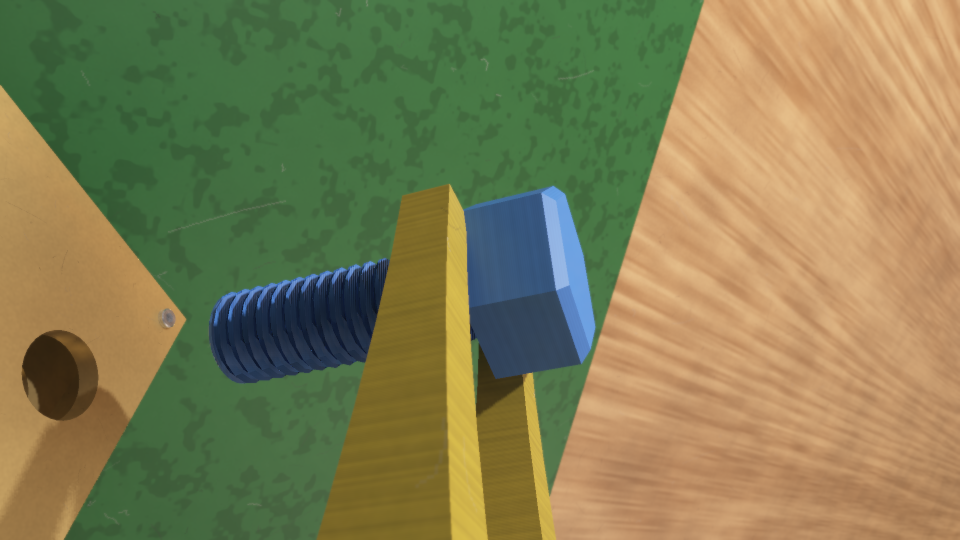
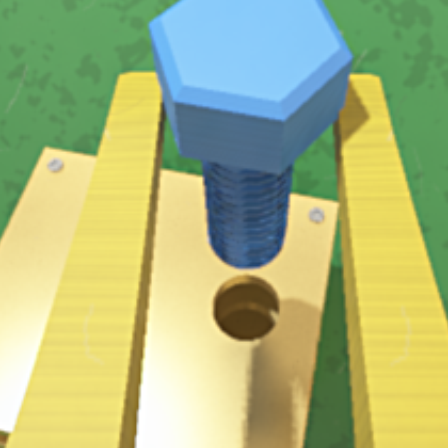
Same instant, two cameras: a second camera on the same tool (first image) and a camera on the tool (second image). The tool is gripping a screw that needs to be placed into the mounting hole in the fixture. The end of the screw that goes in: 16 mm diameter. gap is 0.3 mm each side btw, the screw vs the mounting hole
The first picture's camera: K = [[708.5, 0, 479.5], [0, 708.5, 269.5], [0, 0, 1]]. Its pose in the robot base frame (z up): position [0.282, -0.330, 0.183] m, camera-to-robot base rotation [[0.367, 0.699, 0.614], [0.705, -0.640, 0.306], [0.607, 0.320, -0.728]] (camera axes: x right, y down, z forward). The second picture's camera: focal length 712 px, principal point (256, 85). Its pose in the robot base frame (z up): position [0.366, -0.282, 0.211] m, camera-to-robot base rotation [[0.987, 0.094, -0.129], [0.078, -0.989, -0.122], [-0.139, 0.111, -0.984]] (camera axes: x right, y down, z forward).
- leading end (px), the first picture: (236, 338)
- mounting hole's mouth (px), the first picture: (62, 374)
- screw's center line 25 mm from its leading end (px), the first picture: (370, 311)
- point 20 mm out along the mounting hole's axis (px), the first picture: (153, 355)
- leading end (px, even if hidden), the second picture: (246, 235)
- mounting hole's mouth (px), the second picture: (246, 307)
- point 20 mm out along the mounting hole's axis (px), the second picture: (246, 271)
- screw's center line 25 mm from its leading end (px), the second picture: (247, 167)
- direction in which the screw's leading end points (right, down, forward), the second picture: [-0.02, 0.63, 0.77]
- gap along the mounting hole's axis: 36.8 mm
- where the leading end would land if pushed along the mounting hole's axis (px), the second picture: (246, 307)
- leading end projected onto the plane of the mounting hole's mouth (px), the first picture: (62, 374)
